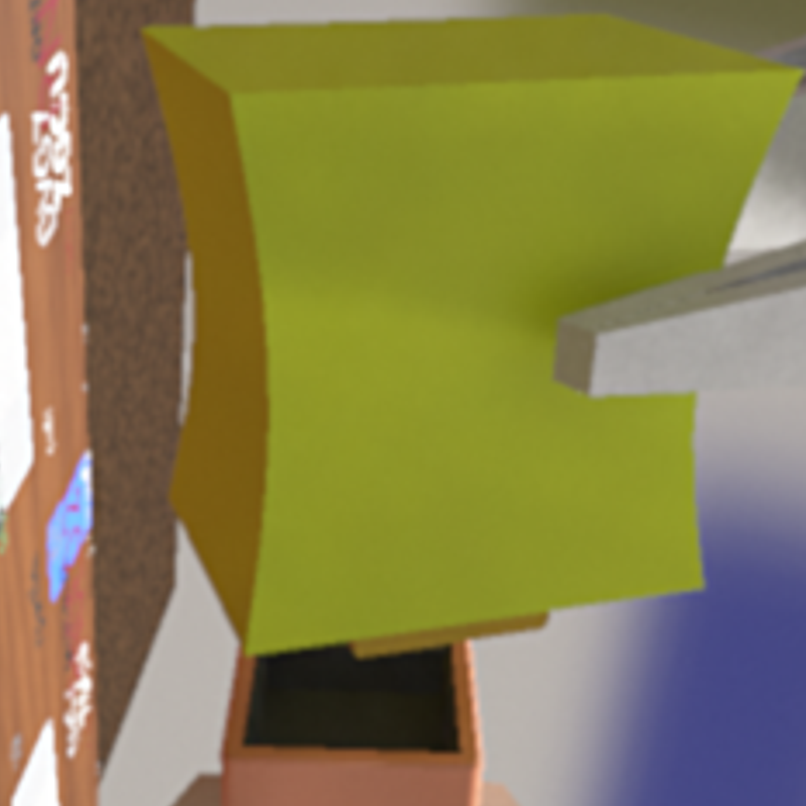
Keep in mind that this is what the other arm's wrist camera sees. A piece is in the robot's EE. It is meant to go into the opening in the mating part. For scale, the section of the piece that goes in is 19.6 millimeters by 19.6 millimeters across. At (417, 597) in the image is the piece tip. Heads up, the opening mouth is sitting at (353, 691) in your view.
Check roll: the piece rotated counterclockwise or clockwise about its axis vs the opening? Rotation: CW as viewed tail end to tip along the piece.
Counterclockwise
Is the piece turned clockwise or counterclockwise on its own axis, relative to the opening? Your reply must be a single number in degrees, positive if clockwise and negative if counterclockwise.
-18.9
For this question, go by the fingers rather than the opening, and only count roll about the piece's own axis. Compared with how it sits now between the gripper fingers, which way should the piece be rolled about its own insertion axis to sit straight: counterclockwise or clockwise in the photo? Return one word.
counterclockwise
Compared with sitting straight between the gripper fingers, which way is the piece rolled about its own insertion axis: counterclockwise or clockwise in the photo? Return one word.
clockwise
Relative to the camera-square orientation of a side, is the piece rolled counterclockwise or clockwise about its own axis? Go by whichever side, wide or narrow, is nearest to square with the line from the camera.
Counterclockwise
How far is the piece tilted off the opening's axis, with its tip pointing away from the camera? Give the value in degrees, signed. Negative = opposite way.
0.1
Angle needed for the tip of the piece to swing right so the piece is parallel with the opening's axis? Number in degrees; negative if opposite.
-0.3
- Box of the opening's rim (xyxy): [251, 640, 452, 748]
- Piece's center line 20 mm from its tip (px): (428, 405)
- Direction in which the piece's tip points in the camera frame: [-0.01, 0.82, 0.57]
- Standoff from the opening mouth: 11 mm
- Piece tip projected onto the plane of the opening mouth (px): (411, 692)
